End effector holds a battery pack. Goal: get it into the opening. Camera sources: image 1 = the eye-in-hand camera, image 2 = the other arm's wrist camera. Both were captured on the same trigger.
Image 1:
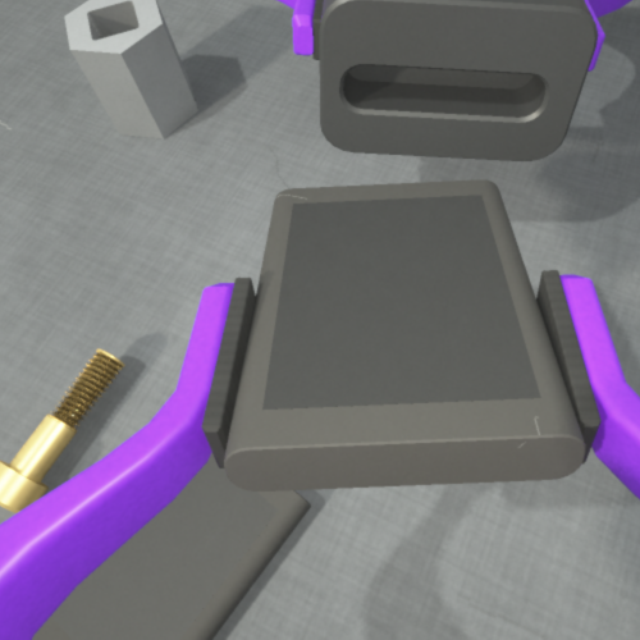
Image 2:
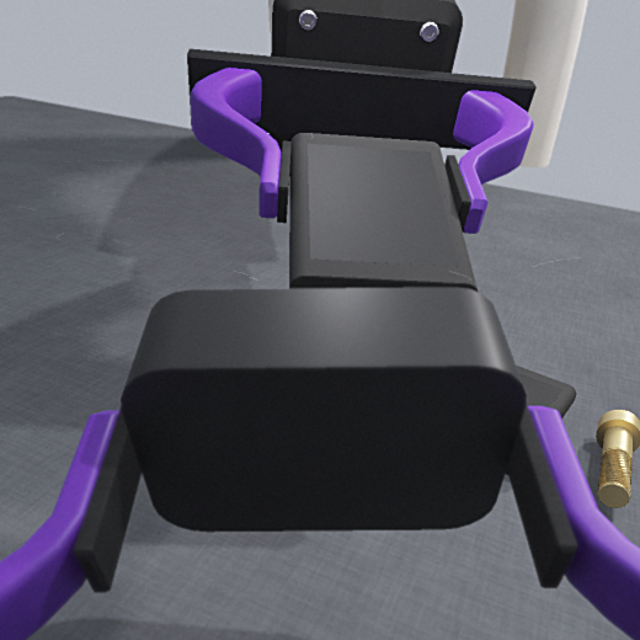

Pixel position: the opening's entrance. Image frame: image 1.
(444, 94)
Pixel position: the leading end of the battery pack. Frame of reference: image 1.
(386, 203)
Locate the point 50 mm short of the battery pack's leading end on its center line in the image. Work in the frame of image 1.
(403, 451)
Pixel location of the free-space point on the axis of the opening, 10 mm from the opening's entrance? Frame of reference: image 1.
(447, 123)
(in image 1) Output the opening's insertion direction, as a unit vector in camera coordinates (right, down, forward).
[0.01, -0.73, 0.69]
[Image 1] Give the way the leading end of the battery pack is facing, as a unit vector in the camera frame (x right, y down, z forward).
[-0.02, -0.61, 0.80]
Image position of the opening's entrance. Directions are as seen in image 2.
(330, 382)
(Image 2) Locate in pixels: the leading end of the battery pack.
(384, 294)
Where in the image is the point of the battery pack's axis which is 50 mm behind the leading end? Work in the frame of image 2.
(366, 154)
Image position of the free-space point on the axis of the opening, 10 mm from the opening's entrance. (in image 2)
(329, 343)
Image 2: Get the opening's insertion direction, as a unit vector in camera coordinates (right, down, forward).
[0.00, 0.67, -0.74]
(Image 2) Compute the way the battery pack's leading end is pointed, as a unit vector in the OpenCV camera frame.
[0.03, 0.78, -0.62]
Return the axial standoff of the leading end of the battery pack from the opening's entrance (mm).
29 mm
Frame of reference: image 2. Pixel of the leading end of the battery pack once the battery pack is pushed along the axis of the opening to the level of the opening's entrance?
(398, 397)
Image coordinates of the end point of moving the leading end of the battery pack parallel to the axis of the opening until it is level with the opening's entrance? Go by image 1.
(386, 106)
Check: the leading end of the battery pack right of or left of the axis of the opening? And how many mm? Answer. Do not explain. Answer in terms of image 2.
Right, 11 mm
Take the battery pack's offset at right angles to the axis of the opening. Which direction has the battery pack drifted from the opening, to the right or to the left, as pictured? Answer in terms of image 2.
It has drifted to the right.
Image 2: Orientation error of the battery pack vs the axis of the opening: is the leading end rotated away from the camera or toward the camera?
Away
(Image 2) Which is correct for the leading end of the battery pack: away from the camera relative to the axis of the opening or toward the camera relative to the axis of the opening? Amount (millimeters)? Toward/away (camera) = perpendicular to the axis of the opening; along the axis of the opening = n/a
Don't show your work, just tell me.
Away, 5 mm
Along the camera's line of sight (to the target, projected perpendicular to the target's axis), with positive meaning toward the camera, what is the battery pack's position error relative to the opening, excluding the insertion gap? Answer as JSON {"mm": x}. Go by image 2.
{"mm": -5}
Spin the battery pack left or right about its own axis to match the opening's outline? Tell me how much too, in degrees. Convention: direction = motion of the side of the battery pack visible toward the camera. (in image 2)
Left, 5.7°
